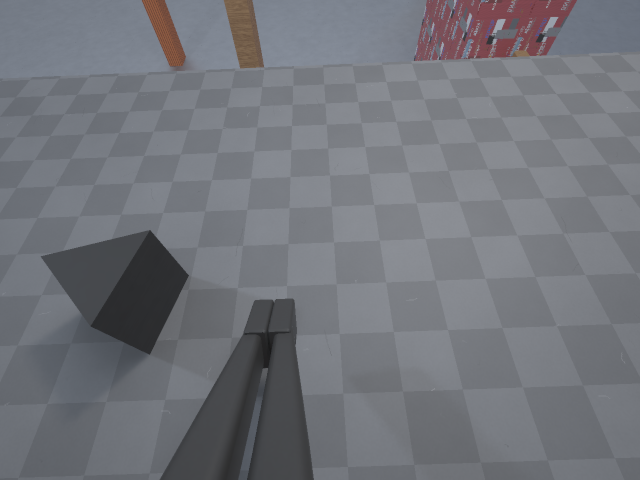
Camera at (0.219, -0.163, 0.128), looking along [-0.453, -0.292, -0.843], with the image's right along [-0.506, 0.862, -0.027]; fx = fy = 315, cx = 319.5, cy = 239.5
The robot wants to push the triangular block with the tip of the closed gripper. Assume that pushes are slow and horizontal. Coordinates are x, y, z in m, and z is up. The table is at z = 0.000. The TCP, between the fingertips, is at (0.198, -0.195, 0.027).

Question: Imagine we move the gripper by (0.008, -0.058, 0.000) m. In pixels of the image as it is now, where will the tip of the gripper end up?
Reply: (137, 260)

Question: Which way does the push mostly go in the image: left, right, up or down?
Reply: left

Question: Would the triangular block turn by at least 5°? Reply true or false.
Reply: true
